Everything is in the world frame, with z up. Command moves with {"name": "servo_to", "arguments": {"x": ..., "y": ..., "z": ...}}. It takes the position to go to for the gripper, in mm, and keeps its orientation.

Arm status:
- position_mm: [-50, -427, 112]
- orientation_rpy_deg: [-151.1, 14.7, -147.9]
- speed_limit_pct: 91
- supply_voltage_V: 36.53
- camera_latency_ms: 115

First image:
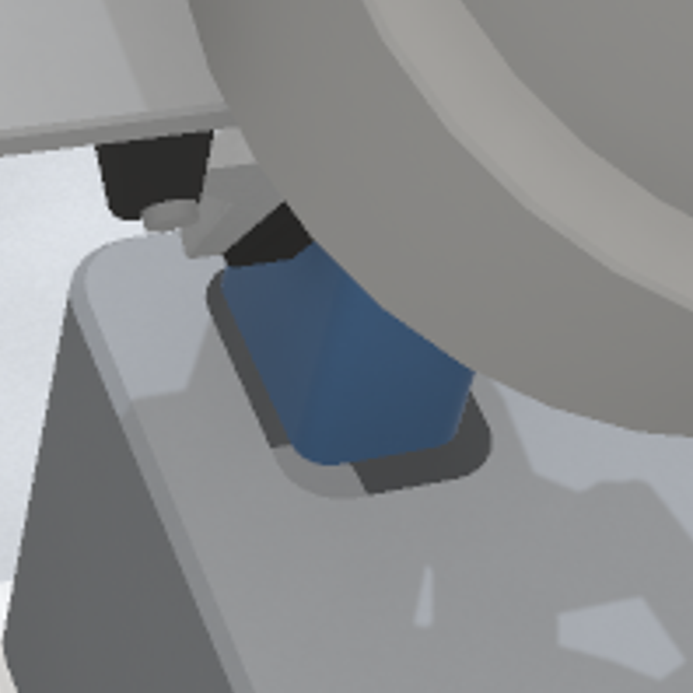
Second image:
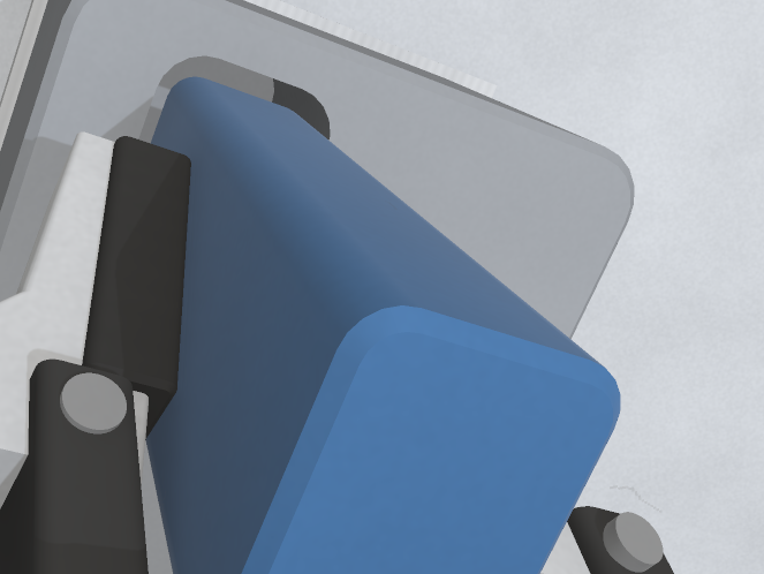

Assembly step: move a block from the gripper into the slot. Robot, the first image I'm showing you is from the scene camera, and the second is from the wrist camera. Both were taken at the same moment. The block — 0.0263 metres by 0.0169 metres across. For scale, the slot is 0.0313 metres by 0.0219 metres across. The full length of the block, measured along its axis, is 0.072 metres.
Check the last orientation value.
[-151.1, 14.7, -147.9]
